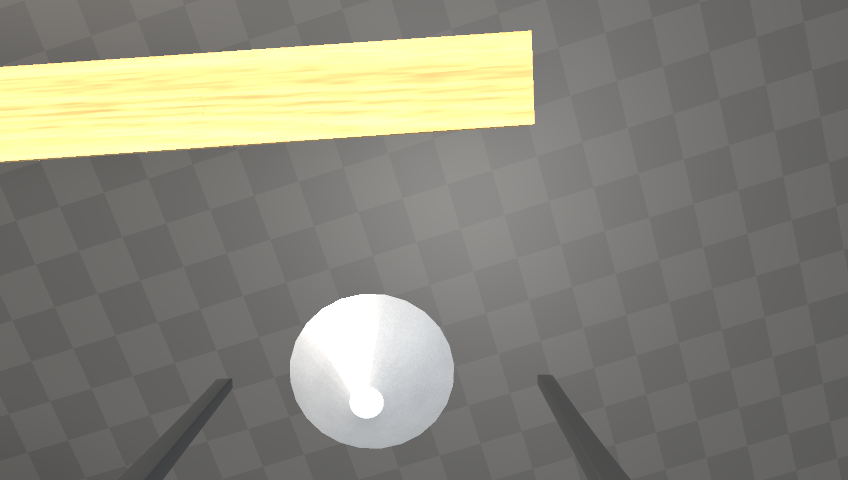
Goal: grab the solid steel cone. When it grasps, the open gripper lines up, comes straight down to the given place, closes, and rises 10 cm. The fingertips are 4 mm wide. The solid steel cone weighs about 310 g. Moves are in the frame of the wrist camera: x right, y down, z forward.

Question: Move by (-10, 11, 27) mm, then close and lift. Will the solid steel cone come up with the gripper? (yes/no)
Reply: no
